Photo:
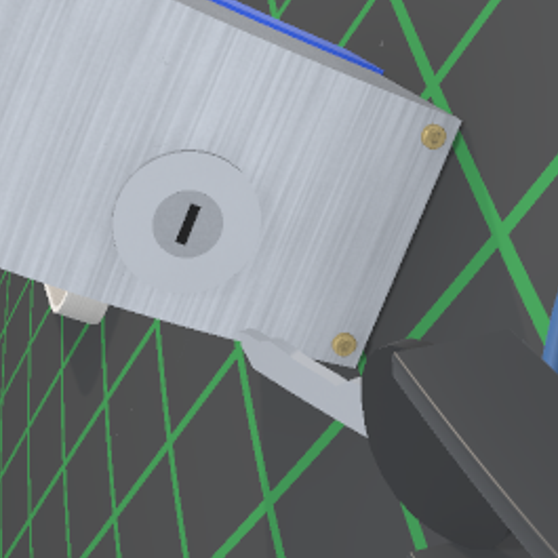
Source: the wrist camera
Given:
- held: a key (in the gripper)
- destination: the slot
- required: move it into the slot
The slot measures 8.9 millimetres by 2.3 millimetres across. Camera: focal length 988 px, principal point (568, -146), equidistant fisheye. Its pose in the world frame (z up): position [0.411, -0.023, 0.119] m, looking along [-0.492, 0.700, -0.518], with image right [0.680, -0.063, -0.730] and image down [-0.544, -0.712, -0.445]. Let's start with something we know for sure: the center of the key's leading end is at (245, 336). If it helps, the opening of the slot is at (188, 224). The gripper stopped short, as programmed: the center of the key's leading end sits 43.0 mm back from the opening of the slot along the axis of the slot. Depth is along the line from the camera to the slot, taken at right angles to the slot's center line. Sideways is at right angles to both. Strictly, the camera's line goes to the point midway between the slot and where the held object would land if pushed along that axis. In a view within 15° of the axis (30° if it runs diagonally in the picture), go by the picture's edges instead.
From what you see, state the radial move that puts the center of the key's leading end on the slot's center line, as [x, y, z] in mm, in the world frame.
[1.8, 2.2, 0.1]

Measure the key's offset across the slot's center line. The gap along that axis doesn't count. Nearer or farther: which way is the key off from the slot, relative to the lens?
Farther

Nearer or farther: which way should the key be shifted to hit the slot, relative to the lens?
Nearer

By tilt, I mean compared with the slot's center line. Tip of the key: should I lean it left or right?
Right.

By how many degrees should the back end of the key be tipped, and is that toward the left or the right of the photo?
15°, toward the left.

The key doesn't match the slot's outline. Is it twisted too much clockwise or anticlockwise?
anticlockwise

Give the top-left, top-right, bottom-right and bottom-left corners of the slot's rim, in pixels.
(190, 203), (201, 206), (185, 245), (174, 242)

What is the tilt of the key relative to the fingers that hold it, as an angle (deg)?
20 deg

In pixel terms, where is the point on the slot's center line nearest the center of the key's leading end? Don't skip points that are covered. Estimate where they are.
(251, 321)

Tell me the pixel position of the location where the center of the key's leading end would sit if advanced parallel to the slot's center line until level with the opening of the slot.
(183, 237)

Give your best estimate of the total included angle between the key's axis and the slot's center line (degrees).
15 deg
